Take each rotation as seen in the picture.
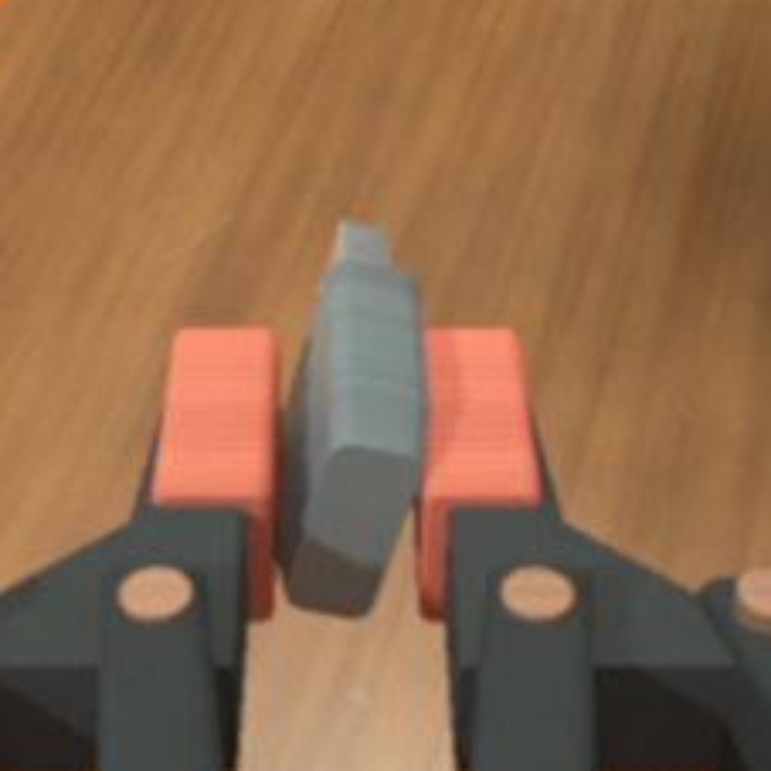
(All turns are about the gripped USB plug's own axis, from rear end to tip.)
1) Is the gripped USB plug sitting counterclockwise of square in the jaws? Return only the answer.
no
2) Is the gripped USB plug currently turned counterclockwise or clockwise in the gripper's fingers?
clockwise
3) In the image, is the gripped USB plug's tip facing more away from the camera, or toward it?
away
